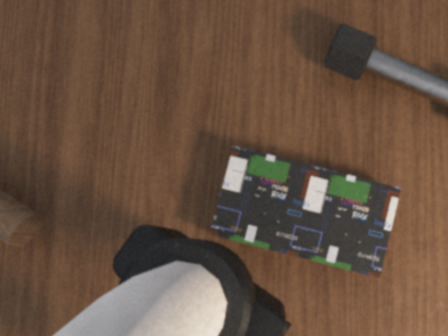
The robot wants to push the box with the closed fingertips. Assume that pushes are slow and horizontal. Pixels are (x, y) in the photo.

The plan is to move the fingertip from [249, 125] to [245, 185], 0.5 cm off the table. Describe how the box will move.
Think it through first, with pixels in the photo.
In the photo, it goes mostly down.
The center of mass is at [304, 212].
The push's line passes left of the center of mass.
Pushing down, left of the center of mass, turns it counterclockwise.
Answer: It slides, and turns counterclockwise by about 20° (seen from above).
